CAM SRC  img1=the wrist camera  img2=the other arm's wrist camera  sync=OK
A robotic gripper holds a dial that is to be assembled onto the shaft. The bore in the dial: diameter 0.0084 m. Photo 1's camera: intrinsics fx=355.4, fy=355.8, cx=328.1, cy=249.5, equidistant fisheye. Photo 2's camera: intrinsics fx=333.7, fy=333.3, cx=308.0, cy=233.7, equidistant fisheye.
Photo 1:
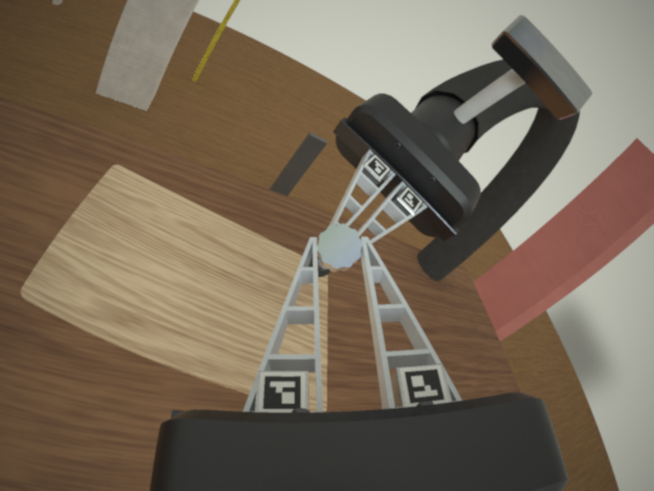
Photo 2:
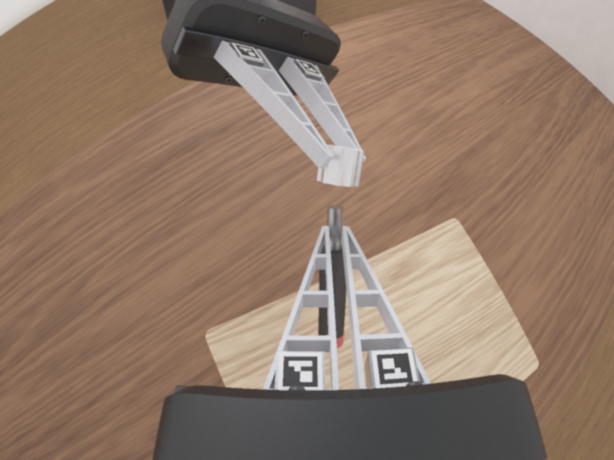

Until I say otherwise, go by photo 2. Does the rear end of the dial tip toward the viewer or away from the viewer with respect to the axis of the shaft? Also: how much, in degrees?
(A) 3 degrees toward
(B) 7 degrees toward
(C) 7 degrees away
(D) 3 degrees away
D

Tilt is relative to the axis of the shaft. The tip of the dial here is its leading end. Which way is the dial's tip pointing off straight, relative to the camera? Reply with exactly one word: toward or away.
toward

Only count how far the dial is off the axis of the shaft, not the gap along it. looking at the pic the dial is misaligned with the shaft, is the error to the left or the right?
to the right

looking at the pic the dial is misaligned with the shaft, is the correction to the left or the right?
to the left

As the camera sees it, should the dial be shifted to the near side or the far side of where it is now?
the far side

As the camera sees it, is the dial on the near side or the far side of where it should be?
the near side

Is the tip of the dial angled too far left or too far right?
Too far left
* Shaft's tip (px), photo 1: (326, 261)
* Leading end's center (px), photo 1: (337, 251)
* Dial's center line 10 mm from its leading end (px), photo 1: (338, 248)
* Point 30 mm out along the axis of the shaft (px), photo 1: (336, 257)
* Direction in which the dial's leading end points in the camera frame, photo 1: [-0.05, 0.16, 0.99]
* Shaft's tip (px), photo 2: (335, 206)
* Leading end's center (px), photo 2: (337, 182)
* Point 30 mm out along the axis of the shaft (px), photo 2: (336, 148)
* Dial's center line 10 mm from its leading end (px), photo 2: (340, 161)
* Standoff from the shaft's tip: 14 mm
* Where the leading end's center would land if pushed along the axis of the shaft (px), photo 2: (336, 209)
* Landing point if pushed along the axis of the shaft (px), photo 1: (332, 253)
